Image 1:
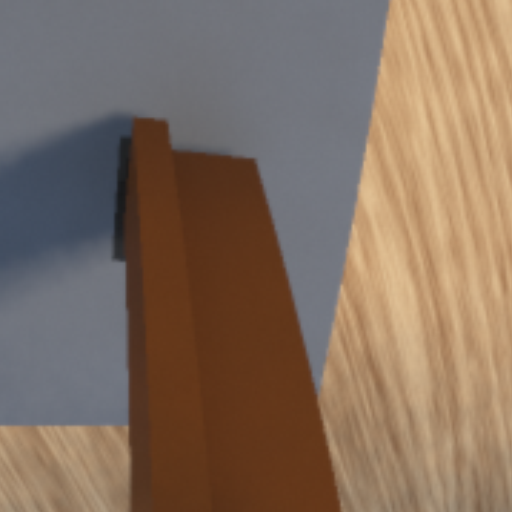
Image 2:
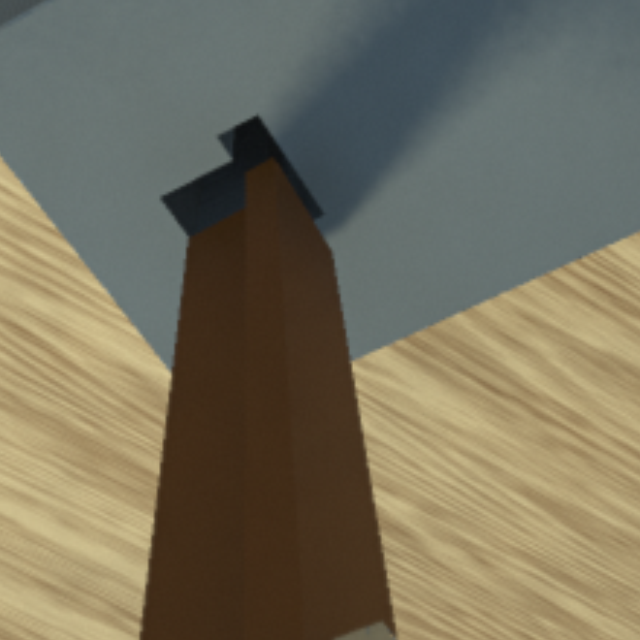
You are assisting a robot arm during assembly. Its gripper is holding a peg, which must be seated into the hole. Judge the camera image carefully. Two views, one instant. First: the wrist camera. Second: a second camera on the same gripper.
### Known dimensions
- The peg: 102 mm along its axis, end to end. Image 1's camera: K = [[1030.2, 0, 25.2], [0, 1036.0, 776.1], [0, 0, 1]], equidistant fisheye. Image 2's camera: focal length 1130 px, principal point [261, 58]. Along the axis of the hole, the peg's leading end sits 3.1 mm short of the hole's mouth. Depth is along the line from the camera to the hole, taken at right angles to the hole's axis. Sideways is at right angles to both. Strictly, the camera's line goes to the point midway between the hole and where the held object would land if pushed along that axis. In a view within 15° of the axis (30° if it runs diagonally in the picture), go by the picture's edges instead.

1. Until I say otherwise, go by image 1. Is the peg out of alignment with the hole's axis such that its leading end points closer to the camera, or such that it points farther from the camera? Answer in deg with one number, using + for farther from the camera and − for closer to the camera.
-3.9

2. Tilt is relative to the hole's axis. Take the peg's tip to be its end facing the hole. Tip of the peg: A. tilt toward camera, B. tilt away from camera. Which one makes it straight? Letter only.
B

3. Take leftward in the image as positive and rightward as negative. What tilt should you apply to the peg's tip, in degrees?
9.2°

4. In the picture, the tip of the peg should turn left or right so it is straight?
left

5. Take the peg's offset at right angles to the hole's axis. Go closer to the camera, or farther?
Farther.

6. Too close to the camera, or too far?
Too close.

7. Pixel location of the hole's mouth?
[183, 202]

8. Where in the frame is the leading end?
[190, 176]

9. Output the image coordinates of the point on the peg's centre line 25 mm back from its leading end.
[204, 270]

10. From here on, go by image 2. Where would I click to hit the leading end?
[252, 232]

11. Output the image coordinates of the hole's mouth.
[234, 194]

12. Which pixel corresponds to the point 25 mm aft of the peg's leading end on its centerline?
[253, 322]

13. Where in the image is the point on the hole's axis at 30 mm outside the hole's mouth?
[228, 337]

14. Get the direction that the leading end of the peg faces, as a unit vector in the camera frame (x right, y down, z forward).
[-0.01, -0.27, 0.96]

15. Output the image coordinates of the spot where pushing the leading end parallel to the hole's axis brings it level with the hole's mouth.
[252, 220]

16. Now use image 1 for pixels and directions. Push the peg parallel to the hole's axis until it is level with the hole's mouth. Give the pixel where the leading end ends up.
[186, 170]

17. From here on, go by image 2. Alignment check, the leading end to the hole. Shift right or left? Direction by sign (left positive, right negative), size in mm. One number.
+2.6

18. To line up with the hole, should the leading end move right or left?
Left
